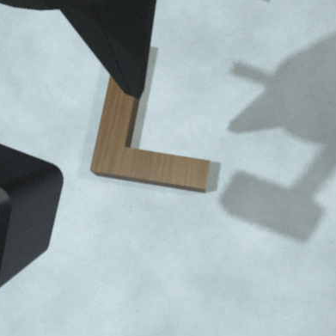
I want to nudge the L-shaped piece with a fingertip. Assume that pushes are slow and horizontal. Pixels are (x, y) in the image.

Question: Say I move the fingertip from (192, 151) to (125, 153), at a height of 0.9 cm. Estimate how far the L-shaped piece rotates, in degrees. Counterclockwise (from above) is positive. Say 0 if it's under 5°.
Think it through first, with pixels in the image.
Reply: In the image, it goes mostly left.
The center of mass is at (137, 131).
The push's line passes below the center of mass.
Pushing left, below the center of mass, turns it clockwise.
Answer: -9
